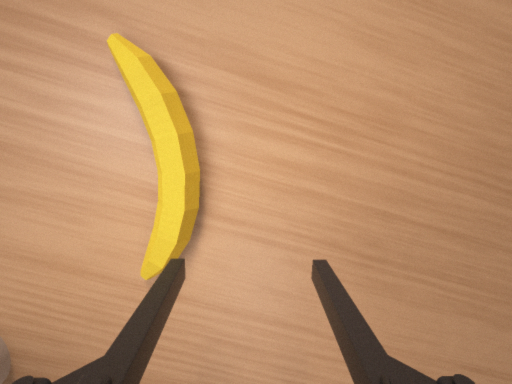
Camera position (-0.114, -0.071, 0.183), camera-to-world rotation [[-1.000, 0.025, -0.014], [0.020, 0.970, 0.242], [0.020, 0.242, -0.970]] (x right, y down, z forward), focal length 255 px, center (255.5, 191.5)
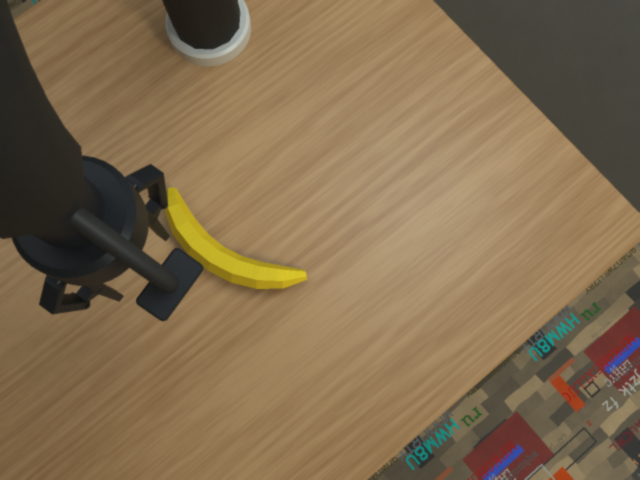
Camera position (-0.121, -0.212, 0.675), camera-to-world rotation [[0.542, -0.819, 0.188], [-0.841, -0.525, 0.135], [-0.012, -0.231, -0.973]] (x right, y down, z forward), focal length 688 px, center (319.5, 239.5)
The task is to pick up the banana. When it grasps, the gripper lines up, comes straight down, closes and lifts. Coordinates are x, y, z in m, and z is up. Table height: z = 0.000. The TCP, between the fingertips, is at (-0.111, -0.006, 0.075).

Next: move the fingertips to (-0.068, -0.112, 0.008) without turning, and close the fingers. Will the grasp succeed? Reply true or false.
false
